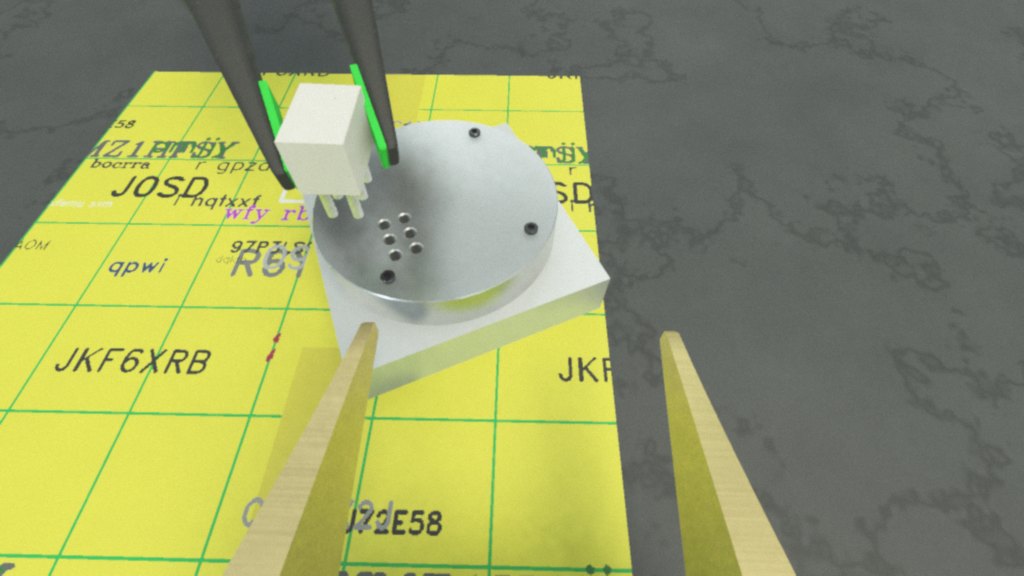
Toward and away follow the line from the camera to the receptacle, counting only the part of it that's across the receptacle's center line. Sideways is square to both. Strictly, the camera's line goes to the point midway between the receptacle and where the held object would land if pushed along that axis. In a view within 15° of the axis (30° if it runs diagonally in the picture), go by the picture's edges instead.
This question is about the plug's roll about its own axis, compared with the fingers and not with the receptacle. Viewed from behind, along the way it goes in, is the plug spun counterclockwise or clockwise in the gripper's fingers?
clockwise

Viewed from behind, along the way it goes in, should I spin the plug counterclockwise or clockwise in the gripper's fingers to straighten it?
counterclockwise

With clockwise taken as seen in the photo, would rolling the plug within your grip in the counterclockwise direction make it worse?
No

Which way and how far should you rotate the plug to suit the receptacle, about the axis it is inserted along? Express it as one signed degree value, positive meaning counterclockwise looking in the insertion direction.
+23°

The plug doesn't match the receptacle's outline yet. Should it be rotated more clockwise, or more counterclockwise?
It should be rotated more counterclockwise.

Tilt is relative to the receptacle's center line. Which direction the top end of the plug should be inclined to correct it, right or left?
It should be inclined to the left.

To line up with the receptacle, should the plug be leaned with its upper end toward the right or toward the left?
Its upper end should be leaned toward the left.

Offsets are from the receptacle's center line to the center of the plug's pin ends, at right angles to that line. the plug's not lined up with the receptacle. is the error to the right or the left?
to the left
